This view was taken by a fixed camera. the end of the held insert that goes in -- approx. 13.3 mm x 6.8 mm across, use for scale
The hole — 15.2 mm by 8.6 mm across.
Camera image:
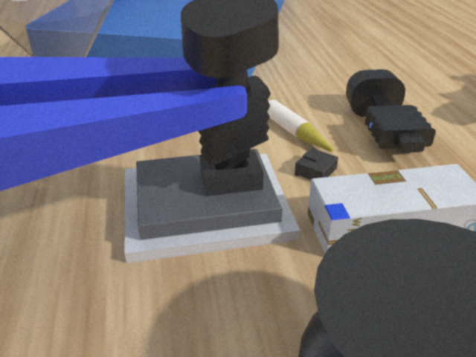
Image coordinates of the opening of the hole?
(230, 163)
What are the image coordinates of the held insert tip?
(235, 157)
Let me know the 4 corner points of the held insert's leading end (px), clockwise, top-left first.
(220, 158), (243, 148), (250, 156), (227, 168)
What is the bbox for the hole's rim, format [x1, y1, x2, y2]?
[213, 156, 248, 169]
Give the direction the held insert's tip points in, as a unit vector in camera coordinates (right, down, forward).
[0.02, 0.63, 0.78]
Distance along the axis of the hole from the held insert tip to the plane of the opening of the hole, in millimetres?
3.8 mm
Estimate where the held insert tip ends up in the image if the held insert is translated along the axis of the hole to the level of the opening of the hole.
(235, 164)
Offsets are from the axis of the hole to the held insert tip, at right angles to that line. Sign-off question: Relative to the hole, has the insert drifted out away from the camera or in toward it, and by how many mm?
In toward the camera, 1.6 mm
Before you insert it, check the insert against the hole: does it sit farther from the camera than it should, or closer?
Closer
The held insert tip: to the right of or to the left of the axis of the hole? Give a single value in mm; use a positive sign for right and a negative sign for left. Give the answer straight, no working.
2.3
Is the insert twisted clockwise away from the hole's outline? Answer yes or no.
No
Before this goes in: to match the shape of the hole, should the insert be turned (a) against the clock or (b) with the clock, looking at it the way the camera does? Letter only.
b
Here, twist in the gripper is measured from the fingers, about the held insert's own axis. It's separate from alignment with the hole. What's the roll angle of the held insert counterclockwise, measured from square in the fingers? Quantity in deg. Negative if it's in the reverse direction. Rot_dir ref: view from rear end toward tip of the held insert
20
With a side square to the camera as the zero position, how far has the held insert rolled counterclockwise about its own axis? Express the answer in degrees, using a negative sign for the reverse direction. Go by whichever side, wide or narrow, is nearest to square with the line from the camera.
29
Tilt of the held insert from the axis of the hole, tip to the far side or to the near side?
far side
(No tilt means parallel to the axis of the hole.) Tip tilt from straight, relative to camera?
16° away from the camera.
